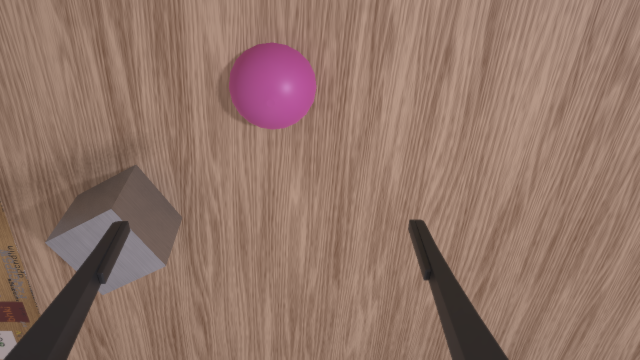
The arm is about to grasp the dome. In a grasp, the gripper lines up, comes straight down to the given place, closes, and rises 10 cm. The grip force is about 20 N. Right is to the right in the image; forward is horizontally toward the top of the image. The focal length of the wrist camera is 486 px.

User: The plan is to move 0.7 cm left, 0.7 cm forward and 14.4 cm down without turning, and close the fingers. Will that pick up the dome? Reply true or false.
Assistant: false

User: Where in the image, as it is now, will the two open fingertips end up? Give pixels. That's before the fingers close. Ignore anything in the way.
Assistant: (188, 63) and (351, 64)

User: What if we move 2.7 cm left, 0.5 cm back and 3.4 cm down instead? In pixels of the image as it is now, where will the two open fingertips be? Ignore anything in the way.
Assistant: (89, 184) and (325, 183)

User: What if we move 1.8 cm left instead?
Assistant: (75, 226) and (356, 224)

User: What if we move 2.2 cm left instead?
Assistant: (64, 226) and (345, 225)

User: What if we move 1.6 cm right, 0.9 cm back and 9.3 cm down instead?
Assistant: (218, 126) and (402, 126)

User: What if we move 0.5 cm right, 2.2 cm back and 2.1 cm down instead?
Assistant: (170, 237) and (406, 235)

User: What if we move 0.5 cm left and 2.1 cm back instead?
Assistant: (129, 272) and (390, 269)

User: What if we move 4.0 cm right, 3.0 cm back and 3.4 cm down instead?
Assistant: (261, 230) and (477, 228)
